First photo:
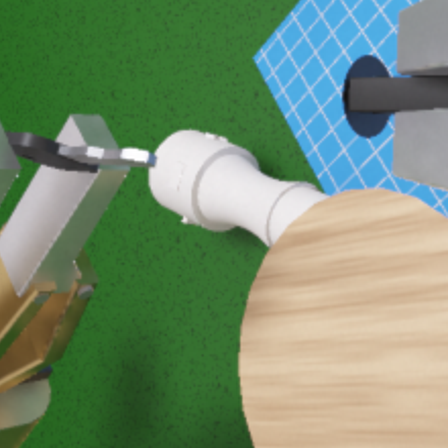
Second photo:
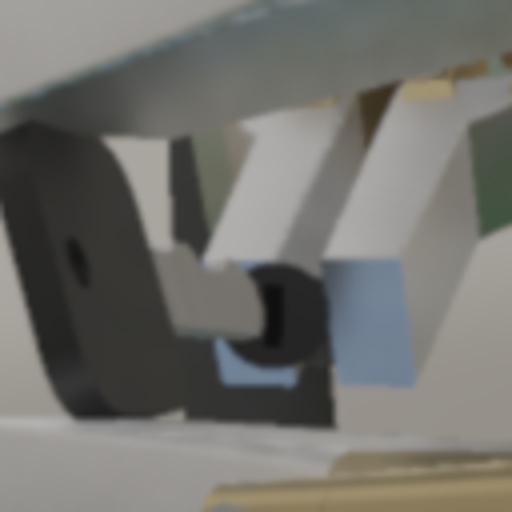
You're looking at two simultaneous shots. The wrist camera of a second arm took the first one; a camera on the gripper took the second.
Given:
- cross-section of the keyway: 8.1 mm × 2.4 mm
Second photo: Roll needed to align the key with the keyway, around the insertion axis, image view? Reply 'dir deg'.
cw 17
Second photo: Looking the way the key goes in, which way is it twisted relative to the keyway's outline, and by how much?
Counterclockwise, 17°
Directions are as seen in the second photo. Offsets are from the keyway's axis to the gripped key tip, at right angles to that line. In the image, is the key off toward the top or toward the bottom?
Bottom
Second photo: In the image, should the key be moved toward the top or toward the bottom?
Top
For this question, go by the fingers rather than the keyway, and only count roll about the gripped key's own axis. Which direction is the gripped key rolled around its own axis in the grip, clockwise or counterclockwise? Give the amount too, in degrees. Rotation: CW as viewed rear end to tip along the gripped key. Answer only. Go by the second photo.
counterclockwise, 17°
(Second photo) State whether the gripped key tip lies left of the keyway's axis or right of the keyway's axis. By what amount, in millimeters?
right, 12.8 mm
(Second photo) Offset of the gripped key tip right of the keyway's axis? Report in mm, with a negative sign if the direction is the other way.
12.8
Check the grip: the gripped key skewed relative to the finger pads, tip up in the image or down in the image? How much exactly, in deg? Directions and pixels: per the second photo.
0°
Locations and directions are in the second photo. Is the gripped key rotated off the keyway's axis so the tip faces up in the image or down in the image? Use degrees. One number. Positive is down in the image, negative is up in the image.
0
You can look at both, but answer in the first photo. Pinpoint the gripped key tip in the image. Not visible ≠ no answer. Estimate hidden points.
[151, 158]
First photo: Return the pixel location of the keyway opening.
[368, 96]
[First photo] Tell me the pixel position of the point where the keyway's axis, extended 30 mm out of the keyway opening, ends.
[241, 97]
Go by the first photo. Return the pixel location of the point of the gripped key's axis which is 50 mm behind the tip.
[27, 151]
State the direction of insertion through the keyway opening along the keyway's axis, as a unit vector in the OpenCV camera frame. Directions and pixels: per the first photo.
[0.68, 0.02, -0.73]
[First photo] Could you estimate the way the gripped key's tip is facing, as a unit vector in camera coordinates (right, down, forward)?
[0.68, 0.02, -0.73]
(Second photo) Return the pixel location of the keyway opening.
[273, 316]
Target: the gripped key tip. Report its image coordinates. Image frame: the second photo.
[247, 299]
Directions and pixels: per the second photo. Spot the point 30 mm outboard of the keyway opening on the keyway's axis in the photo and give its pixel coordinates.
[199, 304]
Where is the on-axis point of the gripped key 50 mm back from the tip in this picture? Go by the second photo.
[52, 268]
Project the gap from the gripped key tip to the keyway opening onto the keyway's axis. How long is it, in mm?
57.1 mm
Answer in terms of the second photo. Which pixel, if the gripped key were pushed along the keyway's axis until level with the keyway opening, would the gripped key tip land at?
[382, 322]
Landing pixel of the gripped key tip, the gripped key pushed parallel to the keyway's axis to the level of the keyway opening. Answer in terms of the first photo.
[369, 174]
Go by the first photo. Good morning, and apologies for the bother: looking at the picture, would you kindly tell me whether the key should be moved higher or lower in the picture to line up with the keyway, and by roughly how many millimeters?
Higher, by 12.9 mm
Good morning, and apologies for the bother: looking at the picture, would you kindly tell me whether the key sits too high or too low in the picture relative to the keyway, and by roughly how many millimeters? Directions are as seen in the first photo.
Too low, by 12.9 mm
